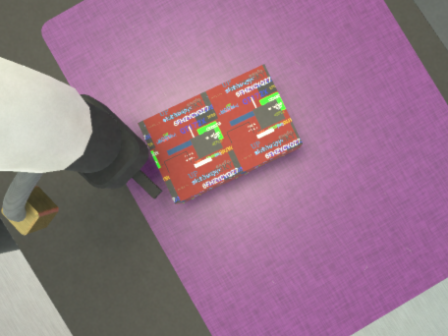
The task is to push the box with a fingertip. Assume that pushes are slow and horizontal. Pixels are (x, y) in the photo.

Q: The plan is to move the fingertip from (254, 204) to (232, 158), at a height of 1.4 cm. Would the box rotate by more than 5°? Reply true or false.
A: false
